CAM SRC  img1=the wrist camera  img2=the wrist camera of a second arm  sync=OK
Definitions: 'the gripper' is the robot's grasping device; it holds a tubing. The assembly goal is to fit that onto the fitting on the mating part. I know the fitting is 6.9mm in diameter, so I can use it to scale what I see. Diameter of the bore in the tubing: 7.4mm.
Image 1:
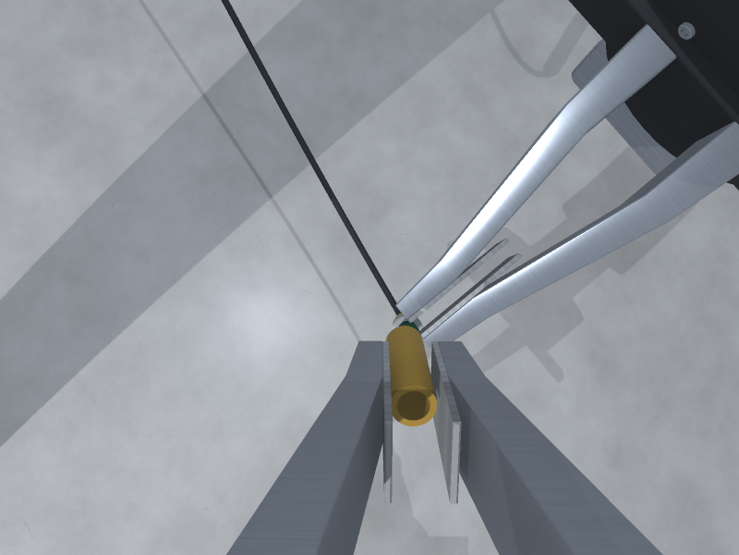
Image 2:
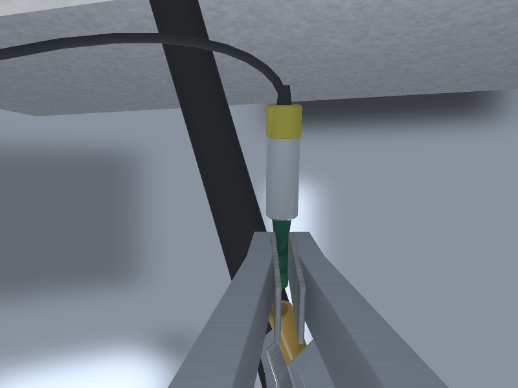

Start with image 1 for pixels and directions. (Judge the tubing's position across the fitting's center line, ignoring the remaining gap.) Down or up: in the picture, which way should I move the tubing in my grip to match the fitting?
up
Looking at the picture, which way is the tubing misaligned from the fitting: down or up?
Down
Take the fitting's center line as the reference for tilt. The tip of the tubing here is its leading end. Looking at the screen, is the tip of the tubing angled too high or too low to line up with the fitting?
Too high
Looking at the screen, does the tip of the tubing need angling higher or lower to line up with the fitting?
Lower
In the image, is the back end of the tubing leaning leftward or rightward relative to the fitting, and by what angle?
Rightward, 3°
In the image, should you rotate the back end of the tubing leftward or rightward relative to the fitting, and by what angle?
Leftward, 3°
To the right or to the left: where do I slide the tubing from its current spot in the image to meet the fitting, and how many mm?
To the right, 1.5 mm
